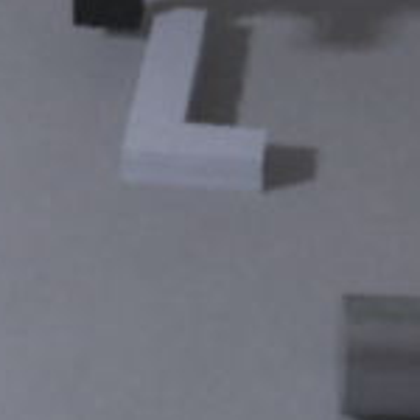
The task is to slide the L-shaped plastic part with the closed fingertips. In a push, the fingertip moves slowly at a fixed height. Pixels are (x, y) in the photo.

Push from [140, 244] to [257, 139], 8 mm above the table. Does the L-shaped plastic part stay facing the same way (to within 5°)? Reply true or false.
false
